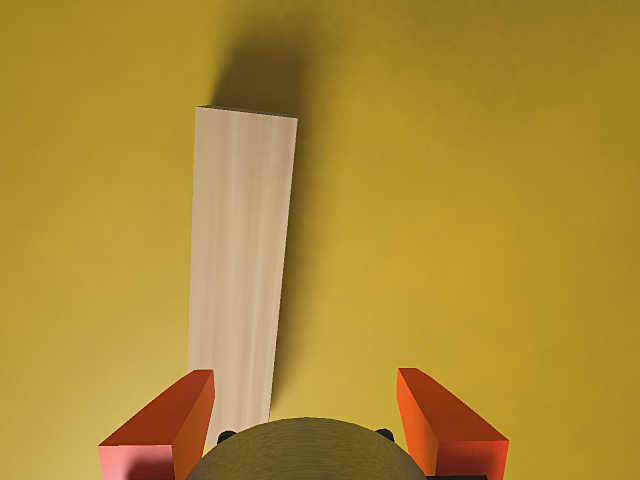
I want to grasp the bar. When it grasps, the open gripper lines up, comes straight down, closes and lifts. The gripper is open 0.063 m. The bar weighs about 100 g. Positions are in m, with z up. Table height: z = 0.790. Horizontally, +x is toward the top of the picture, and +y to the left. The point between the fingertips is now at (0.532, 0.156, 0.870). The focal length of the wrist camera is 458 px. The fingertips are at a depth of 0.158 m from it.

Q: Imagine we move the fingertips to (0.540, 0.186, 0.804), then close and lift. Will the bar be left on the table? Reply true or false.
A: false

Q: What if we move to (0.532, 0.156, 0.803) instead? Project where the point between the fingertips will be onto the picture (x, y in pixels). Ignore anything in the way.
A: (306, 298)

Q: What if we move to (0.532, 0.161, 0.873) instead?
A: (291, 387)
